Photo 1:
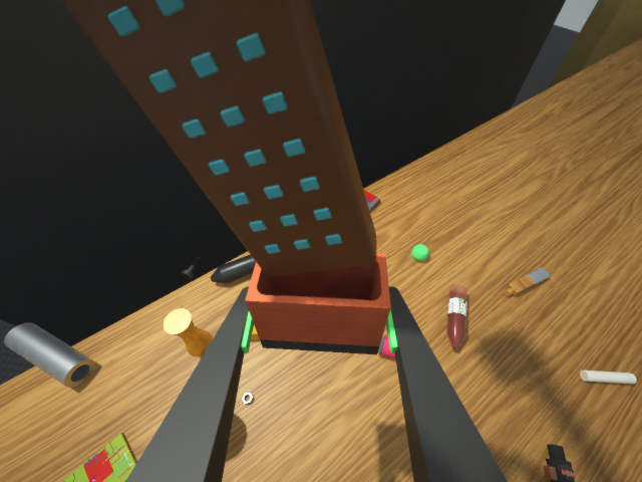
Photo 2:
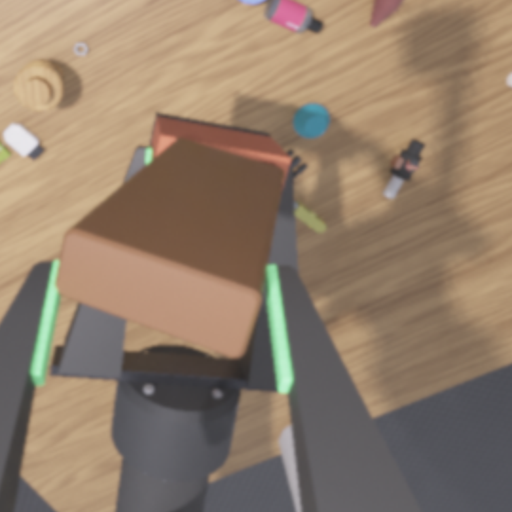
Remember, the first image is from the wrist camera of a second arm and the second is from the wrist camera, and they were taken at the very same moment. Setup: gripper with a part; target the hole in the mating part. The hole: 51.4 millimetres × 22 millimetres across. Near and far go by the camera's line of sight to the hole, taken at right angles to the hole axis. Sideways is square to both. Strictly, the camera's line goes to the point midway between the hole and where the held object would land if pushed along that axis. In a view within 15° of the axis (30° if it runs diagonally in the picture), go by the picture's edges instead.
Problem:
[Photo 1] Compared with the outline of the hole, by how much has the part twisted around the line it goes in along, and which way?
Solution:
Clockwise, 2°.
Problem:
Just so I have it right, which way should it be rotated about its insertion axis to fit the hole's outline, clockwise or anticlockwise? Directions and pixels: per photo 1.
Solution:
Anticlockwise
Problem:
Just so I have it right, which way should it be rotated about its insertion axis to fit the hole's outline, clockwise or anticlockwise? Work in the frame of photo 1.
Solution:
Anticlockwise
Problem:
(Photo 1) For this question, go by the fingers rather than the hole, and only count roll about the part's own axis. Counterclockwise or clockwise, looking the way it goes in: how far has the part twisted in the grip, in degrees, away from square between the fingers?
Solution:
clockwise, 13 degrees
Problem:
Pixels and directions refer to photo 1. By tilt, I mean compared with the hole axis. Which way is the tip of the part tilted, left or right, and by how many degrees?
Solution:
Right, 18 degrees
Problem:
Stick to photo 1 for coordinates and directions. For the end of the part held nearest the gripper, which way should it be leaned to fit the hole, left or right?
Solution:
right
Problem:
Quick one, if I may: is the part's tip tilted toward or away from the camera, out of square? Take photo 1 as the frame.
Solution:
Toward
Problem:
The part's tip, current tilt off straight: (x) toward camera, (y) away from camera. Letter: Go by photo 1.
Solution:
x
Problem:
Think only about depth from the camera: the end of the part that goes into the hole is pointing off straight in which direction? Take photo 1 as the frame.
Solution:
Toward the camera
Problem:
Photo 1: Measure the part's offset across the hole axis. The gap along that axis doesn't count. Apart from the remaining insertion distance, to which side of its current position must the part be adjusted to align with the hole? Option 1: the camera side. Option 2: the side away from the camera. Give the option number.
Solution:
1
